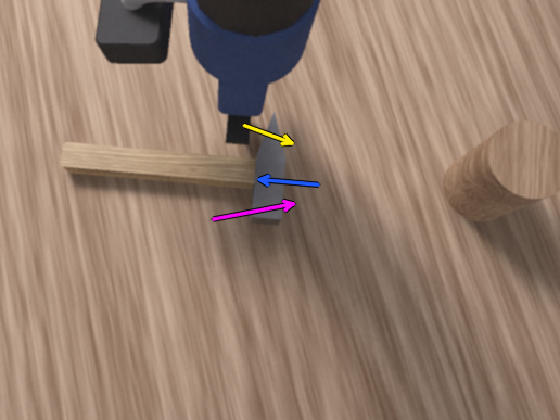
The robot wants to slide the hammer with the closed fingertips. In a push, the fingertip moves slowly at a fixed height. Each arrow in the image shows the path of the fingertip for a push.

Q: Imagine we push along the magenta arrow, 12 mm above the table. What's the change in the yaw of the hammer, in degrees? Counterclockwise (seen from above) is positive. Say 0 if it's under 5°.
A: 45

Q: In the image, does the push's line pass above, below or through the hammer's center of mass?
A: Below it

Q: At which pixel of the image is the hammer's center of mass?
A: (256, 176)

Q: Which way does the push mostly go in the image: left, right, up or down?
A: right
